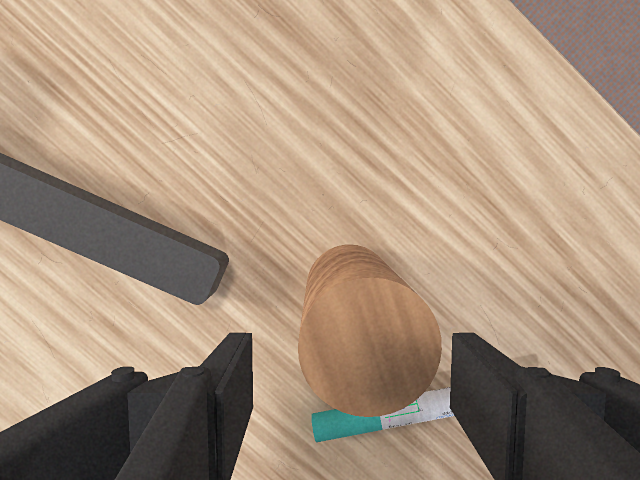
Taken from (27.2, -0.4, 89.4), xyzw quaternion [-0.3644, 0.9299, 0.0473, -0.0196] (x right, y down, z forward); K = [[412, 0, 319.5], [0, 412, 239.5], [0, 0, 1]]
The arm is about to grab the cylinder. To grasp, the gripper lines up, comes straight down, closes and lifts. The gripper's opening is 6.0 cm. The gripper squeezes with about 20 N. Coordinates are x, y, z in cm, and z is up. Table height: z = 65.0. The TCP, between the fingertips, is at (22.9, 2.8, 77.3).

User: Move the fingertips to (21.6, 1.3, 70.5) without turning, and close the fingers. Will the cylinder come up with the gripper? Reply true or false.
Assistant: false

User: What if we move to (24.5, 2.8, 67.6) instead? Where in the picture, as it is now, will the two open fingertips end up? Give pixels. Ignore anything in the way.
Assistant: (259, 275) and (371, 275)

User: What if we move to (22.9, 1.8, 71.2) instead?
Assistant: (288, 299) and (422, 299)
